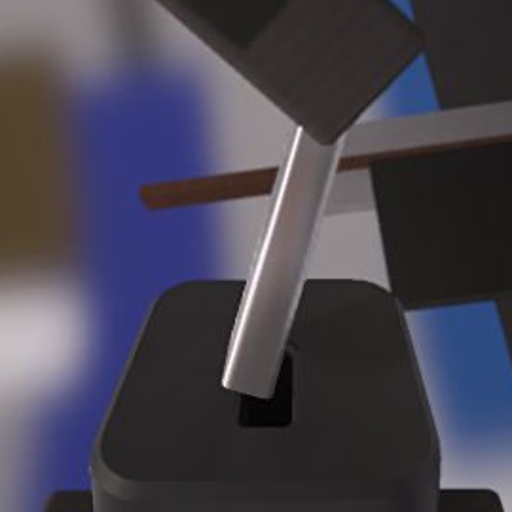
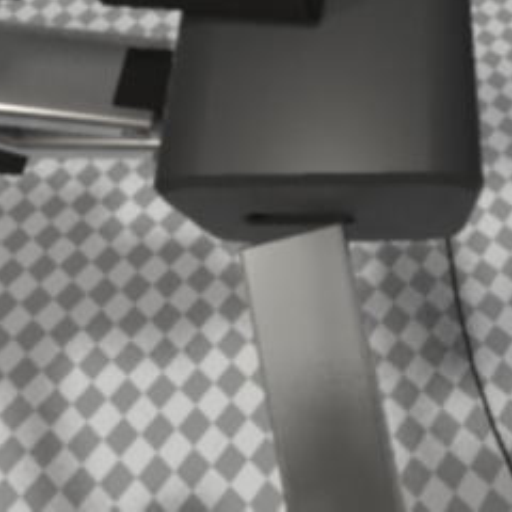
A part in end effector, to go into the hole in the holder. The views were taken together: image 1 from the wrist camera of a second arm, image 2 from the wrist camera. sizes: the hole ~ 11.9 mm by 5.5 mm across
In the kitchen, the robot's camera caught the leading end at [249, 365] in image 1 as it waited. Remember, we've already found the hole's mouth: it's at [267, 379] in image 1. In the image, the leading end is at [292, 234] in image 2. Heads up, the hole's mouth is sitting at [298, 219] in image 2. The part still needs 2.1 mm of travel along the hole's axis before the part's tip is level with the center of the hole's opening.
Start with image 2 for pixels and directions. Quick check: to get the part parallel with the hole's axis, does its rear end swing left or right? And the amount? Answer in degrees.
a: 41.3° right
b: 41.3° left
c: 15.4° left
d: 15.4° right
c
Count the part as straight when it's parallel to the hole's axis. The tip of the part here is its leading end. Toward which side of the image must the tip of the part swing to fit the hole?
Right
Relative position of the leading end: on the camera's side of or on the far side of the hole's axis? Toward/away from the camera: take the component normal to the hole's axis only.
camera's side
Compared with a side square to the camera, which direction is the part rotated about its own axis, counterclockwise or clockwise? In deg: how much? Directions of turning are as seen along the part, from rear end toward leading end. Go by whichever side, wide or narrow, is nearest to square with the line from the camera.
counterclockwise, 7.8°
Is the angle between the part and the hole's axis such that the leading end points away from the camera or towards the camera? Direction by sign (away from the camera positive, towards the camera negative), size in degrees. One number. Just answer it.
-14.7
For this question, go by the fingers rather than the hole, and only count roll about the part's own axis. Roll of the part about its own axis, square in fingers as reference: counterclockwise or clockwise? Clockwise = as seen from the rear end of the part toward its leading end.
clockwise
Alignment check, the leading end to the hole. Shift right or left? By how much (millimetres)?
right, 0.6 mm
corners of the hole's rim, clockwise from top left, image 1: [247, 343], [293, 343], [291, 422], [236, 422]
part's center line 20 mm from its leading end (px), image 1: [301, 185]
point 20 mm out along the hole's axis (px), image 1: [264, 208]
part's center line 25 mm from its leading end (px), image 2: [341, 477]
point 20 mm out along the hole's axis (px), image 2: [287, 421]
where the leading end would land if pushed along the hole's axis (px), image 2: [293, 215]
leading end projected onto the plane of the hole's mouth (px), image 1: [250, 381]
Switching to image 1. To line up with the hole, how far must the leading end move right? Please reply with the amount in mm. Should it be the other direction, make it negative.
1.9
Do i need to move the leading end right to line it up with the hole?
yes
